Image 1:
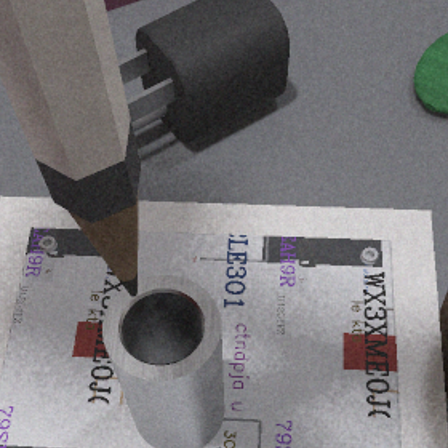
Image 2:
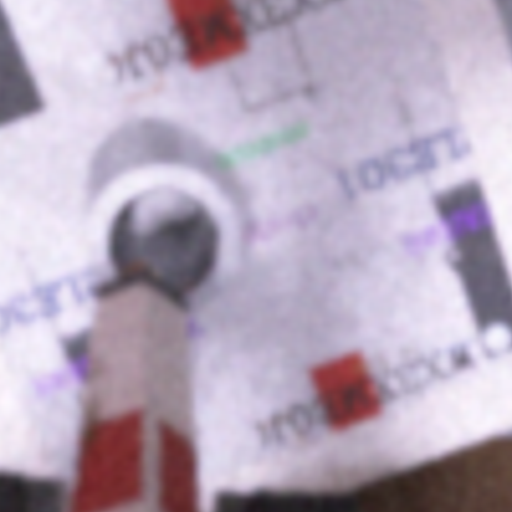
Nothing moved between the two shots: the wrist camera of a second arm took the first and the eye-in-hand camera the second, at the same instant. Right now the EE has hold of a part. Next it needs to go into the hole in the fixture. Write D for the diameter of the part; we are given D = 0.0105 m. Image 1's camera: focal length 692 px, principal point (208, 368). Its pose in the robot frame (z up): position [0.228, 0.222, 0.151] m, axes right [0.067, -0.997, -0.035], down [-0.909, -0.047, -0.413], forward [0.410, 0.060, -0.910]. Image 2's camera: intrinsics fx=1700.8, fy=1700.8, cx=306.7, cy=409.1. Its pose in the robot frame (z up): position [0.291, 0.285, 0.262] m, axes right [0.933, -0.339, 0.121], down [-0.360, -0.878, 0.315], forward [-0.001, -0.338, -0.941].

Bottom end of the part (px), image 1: (133, 293)
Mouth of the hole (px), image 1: (161, 326)
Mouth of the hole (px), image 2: (163, 243)

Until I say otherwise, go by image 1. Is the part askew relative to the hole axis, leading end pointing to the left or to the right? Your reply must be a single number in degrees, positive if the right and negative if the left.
2

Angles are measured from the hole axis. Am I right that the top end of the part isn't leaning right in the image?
Yes
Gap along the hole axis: 14.9 mm
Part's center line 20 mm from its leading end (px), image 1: (106, 210)
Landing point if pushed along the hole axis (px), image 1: (145, 340)
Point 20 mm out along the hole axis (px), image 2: (170, 282)
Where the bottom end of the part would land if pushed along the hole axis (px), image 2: (136, 233)

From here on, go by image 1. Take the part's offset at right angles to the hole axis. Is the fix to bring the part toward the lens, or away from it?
Away from the lens, 1.9 mm.

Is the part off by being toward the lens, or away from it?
Toward the lens, 1.9 mm.
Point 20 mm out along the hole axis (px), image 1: (147, 258)
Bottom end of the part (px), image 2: (139, 261)
